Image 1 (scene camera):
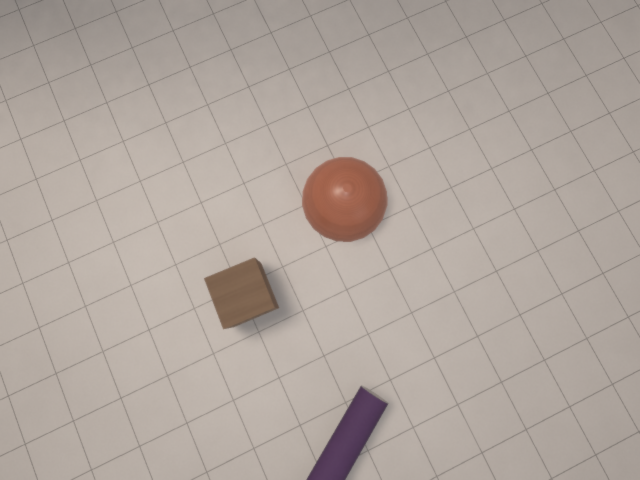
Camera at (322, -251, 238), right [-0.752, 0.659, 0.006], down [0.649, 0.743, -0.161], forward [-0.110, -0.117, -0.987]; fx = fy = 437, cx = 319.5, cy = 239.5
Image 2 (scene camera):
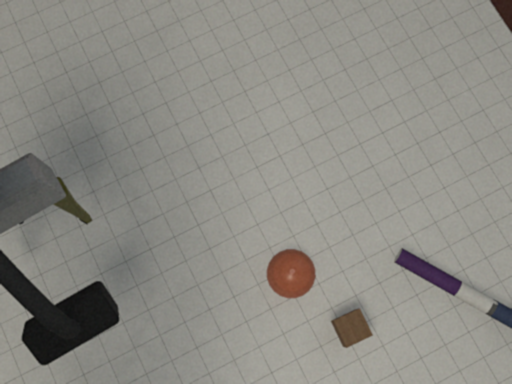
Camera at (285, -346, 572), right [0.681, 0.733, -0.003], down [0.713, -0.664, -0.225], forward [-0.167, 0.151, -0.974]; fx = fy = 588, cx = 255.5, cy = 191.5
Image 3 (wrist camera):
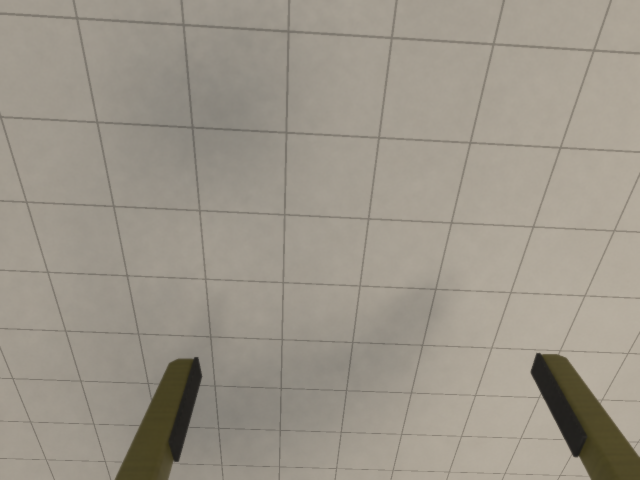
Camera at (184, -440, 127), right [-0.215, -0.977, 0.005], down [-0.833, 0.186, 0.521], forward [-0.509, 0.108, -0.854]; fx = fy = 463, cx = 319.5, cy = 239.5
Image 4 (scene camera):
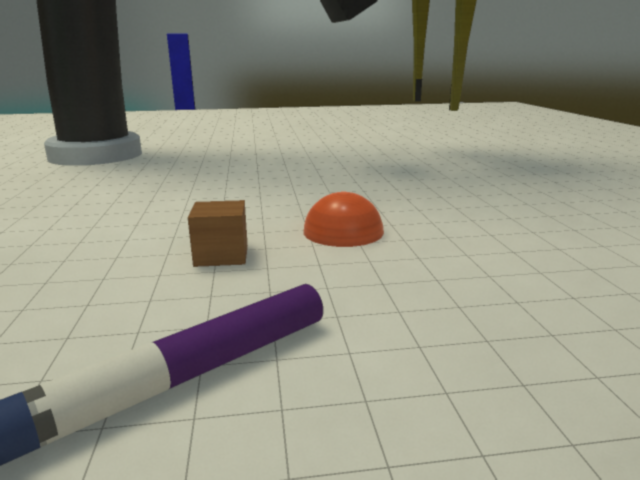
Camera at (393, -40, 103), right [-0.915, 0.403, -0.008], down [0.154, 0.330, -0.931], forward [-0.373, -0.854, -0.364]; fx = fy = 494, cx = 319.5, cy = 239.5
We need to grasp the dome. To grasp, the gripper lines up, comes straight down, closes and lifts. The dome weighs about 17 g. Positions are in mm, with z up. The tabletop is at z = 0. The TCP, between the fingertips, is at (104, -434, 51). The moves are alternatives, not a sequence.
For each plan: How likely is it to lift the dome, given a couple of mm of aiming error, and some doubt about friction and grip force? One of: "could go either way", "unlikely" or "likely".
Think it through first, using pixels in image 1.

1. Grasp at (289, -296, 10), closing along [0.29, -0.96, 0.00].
Open fingertips: (249, 170) and (370, 243)
Their height above the table: 10 mm
Way in: clear.
The fingers overlap it by 10 mm from their tips.
They meet a corner or a slope.
That's too steep for friction to hold.
Answer: unlikely

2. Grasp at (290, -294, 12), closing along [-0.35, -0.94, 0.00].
Open fingertips: (284, 146) and (335, 277)
Their height above the table: 12 mm
Way in: clear.
The fingers overlap it by 3 mm from their tips.
They only catch its edge, so the first finger pushes it aside.
Answer: unlikely
